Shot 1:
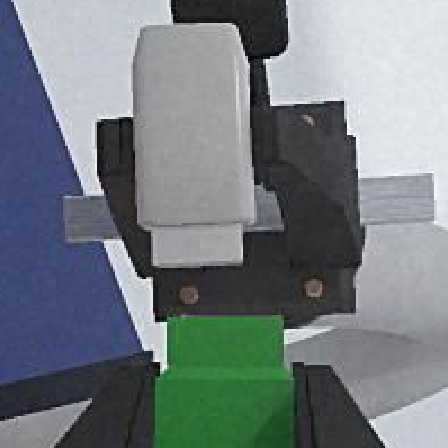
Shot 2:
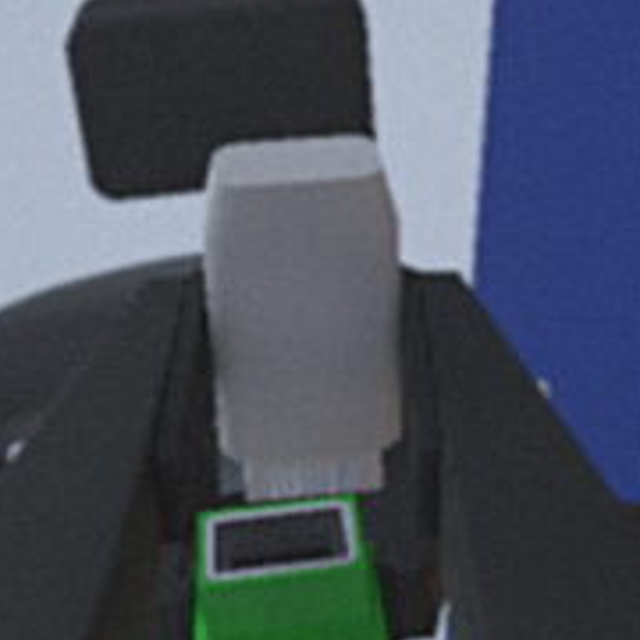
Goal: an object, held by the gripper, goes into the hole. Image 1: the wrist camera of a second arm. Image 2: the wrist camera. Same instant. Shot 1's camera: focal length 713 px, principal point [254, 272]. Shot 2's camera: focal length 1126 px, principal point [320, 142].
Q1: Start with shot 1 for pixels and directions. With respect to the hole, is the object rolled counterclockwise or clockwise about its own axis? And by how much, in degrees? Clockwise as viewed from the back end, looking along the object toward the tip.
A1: 0.8° counterclockwise
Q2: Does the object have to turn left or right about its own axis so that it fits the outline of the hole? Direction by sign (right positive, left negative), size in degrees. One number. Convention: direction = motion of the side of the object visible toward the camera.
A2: -0.8
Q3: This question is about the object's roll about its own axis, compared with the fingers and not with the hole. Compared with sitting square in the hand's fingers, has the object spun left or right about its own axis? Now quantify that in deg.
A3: 6.2° right
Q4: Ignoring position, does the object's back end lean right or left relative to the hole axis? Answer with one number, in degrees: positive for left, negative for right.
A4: 2.7
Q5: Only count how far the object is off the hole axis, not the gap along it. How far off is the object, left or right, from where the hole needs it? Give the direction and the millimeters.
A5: 4.3 mm left
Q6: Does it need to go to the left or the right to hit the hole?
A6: right
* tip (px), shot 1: [199, 265]
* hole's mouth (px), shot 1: [226, 317]
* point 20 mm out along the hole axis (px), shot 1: [226, 192]
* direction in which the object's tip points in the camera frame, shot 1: [0.05, 1.00, -0.05]
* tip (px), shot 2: [312, 473]
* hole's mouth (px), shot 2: [279, 539]
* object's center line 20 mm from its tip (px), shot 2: [304, 317]
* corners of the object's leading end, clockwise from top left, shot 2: [245, 456], [372, 444], [382, 490], [247, 503]
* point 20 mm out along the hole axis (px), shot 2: [260, 393]
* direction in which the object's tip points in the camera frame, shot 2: [0.03, 0.90, 0.43]
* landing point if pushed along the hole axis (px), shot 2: [318, 531]
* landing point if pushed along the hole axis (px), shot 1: [199, 317]
